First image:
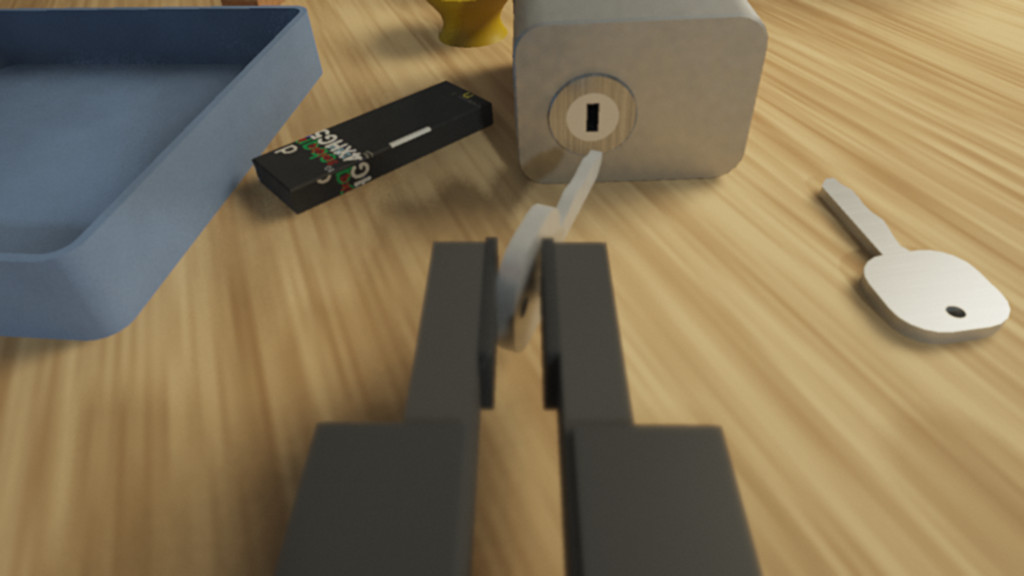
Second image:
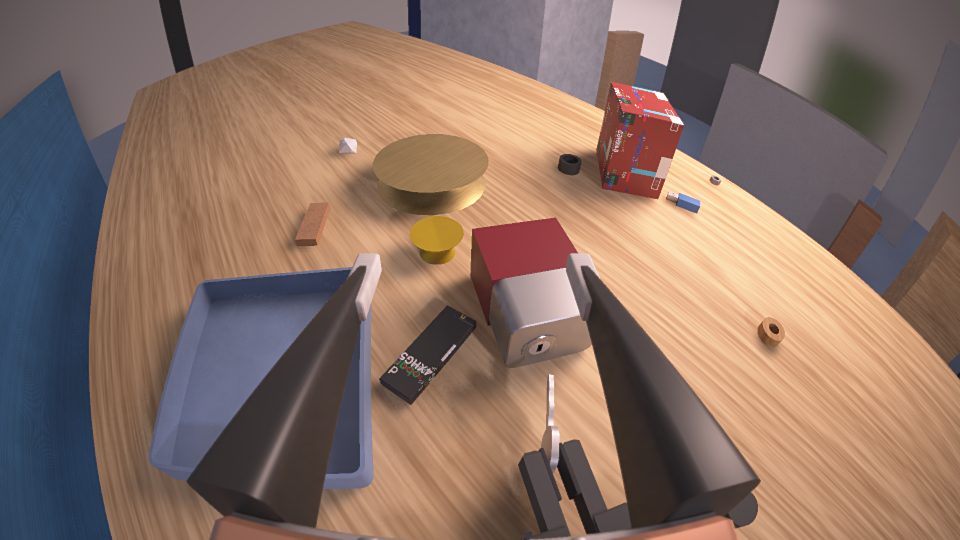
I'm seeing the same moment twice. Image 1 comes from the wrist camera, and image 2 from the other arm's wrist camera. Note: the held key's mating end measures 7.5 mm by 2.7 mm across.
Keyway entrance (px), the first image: x=592, y=117
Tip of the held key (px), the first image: x=596, y=155
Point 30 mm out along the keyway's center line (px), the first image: x=603, y=181
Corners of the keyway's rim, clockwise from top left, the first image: x=586, y=103, x=599, y=102, x=598, y=131, x=585, y=132
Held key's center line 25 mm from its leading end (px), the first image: x=562, y=217
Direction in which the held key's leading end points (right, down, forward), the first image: [0.37, -0.65, 0.66]
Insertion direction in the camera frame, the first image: [0.01, -0.67, 0.74]
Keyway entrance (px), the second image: x=539, y=347
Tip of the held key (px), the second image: x=550, y=375
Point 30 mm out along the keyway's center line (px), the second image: x=557, y=390
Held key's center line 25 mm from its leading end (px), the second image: x=550, y=415
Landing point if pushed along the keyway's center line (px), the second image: x=538, y=347
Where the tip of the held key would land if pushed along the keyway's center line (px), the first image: x=589, y=114
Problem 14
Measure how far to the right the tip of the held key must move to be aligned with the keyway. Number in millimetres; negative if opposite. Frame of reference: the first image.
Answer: 0.6
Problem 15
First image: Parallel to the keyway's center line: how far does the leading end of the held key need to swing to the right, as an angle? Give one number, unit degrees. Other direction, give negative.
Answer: -20.7
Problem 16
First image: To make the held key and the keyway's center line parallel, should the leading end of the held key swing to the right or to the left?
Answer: Left
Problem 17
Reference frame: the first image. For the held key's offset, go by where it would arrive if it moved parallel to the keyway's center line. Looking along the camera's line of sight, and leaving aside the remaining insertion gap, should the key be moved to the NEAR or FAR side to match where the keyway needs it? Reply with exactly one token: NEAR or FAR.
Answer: FAR
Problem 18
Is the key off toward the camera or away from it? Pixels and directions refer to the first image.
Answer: toward
